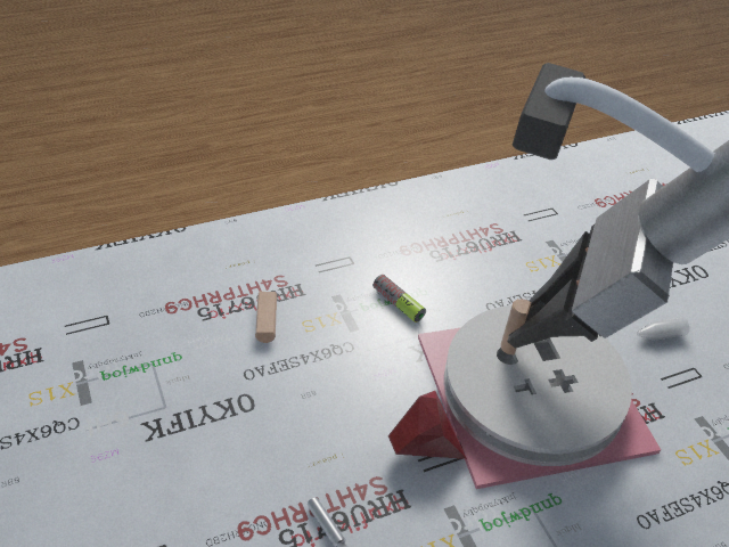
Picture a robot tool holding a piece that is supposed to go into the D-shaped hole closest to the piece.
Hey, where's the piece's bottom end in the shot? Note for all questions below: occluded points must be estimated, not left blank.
[510, 347]
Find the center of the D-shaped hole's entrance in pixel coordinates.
[508, 355]
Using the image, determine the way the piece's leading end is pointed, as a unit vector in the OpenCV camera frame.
[-0.06, 0.69, 0.72]
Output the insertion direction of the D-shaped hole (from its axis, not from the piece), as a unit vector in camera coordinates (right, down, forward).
[-0.05, 0.72, 0.69]
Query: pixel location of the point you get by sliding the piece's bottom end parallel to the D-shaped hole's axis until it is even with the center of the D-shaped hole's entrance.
[509, 351]
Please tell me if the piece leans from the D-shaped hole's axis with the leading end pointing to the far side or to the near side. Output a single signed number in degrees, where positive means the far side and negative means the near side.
1.9
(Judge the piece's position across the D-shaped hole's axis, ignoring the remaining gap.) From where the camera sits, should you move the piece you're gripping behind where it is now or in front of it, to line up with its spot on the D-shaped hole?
In front
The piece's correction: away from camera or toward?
Toward the camera.
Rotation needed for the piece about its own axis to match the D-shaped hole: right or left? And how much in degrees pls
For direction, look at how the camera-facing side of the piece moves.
right, 34.7 degrees
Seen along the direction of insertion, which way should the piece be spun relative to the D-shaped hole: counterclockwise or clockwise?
It should be spun counterclockwise.
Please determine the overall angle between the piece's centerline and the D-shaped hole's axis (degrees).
2.3 degrees
